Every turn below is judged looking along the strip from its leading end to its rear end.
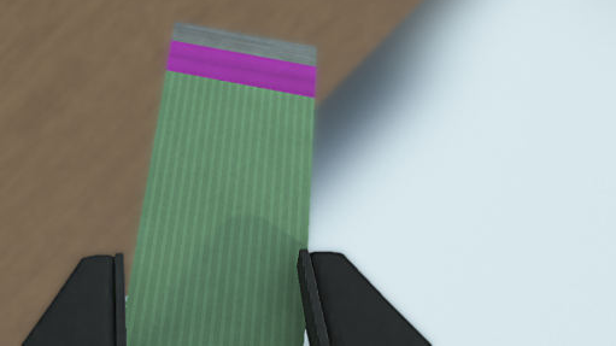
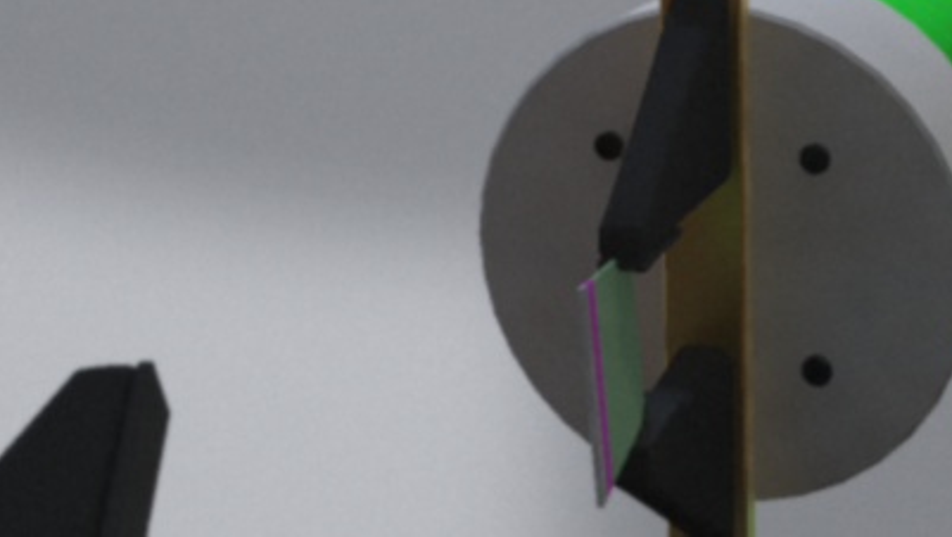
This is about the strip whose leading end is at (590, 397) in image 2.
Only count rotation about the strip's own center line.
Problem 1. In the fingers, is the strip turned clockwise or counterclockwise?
Counterclockwise
